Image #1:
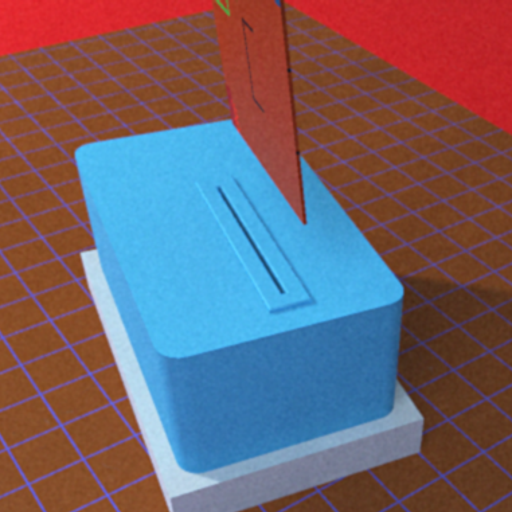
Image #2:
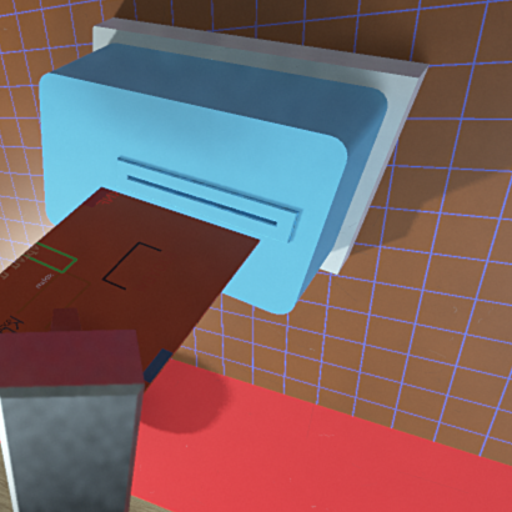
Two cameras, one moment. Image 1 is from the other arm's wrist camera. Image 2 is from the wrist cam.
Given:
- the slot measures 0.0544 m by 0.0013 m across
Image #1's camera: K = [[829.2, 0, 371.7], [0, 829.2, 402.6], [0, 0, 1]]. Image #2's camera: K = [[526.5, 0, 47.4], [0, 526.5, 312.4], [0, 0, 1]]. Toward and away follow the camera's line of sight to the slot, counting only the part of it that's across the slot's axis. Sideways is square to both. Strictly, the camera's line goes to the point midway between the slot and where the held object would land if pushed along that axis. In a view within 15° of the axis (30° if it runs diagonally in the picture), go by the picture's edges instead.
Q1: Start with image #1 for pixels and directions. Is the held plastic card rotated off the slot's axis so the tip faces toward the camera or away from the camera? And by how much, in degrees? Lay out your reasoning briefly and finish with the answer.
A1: Tip at [266, 170]
30 mm back along its center line: [250, 54]
If it were straight, that would be at [260, 52]
The difference has a component of 1.5 px toward the camera
At about 1.8 px/mm, that's 1.5 / 1.8 = 0.8 mm
Its back end leans asin(0.8 / 30) = 2° that way, so its tip points away from the camera
Final answer: Away, 2°
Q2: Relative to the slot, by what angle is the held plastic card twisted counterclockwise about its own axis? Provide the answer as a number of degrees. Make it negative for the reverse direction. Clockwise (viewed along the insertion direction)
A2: 0
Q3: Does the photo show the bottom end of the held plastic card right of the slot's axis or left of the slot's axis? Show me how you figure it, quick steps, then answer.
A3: Tip at [266, 170], slot at [248, 235]
Gap along the axis ≈ 19.5 mm
Pushed straight in, it lands at [270, 234]
Its miss has a component of 21.3 px right
Scale that way ≈ 3.7 px/mm
Offset = 21.3 / 3.7 = 5.8 mm
Final answer: Right
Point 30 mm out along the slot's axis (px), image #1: [240, 132]
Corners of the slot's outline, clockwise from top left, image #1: [217, 188], [221, 187], [285, 289], [280, 290]
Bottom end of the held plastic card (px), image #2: [174, 211]
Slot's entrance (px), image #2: [196, 198]
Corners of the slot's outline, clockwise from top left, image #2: [130, 176], [273, 221], [272, 224], [129, 179]
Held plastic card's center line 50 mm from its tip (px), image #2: [79, 309]
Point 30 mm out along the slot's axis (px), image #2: [150, 240]
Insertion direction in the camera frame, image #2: [0.62, -0.55, 0.56]
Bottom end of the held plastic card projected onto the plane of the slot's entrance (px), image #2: [203, 185]
